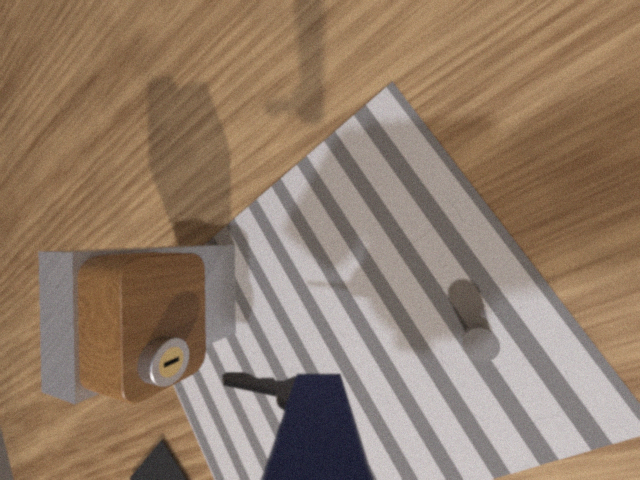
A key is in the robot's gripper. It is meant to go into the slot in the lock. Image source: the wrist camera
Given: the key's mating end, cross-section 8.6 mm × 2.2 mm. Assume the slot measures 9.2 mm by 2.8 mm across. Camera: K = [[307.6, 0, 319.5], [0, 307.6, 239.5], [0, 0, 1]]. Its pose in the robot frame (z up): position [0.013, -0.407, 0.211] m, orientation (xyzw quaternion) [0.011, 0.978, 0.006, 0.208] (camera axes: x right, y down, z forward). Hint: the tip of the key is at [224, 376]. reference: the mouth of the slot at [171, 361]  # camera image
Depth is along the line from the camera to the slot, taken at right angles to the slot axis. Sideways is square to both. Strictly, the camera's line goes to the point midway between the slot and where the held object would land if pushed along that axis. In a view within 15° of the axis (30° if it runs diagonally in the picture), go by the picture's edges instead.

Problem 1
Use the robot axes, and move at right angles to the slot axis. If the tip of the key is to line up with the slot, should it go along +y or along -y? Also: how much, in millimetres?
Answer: +y, 10.4 mm
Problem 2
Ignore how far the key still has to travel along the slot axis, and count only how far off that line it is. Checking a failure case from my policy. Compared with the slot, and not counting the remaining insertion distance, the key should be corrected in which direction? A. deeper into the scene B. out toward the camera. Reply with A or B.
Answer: A
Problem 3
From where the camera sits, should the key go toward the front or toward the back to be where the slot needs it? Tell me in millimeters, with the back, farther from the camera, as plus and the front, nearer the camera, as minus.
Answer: +22.3 mm
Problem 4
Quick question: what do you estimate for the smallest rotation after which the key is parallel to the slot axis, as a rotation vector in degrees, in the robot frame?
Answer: [0, 2, 0]
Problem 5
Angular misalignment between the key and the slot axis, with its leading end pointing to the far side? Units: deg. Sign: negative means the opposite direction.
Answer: -2
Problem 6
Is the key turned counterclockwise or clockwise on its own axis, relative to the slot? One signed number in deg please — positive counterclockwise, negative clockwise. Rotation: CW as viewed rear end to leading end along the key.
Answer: -1
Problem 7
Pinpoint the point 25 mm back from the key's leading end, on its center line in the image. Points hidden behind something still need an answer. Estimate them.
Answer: [283, 388]
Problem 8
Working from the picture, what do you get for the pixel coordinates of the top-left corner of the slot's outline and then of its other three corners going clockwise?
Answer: [163, 362], [179, 355], [179, 361], [163, 368]
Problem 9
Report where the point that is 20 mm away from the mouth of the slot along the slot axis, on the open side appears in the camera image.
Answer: [201, 368]
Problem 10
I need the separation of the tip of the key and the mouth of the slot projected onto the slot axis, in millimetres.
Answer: 51.3 mm
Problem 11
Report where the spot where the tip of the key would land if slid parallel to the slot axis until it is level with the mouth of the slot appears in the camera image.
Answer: [133, 355]
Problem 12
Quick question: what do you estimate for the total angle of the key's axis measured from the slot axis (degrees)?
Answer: 2°
